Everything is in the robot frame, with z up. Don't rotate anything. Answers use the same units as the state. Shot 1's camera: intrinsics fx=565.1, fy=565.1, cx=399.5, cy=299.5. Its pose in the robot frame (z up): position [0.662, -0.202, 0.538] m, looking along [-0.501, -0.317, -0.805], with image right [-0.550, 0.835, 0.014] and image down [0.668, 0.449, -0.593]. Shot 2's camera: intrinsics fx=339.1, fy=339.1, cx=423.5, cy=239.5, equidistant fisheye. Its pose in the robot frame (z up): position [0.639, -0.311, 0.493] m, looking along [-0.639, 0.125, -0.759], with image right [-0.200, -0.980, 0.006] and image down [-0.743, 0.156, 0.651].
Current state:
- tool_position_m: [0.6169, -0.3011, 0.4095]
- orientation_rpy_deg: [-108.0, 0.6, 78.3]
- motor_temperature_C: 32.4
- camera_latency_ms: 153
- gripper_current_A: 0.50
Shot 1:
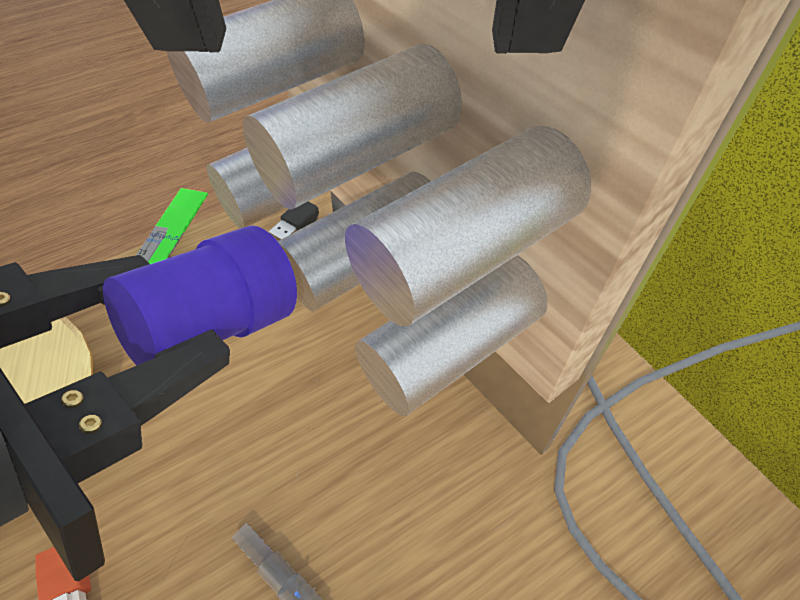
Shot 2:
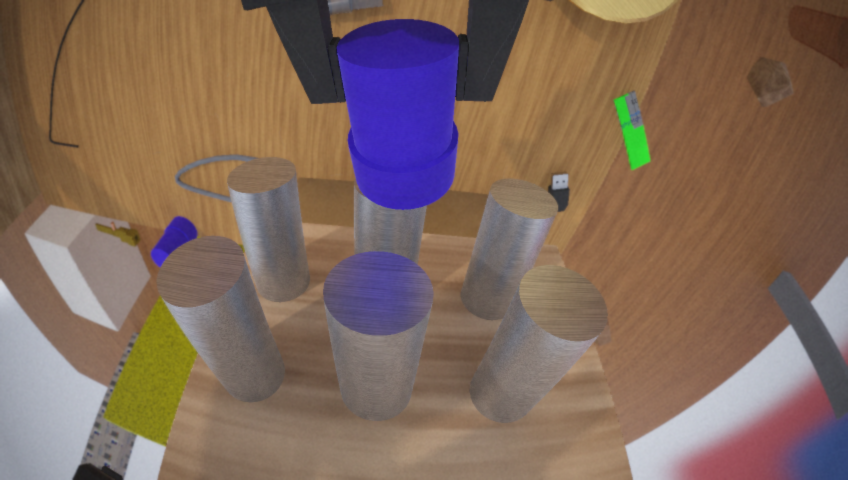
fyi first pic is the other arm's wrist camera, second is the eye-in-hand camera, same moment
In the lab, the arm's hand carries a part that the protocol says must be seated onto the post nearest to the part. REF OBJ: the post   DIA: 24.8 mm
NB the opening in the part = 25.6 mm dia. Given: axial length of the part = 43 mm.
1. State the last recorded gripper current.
0.50 A

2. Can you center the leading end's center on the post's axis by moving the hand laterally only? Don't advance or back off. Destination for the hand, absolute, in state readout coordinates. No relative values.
[0.6181, -0.2975, 0.4055]

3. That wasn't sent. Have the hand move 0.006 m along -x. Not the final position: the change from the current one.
[-0.0060, 0.0000, 0.0000]
